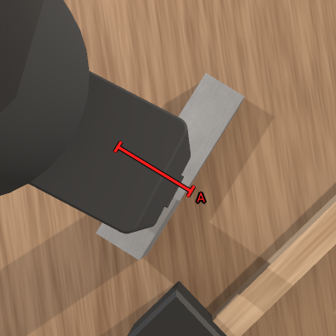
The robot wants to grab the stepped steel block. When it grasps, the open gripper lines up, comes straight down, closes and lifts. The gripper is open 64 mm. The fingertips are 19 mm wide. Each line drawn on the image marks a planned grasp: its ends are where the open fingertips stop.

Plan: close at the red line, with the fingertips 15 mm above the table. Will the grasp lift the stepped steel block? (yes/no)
yes
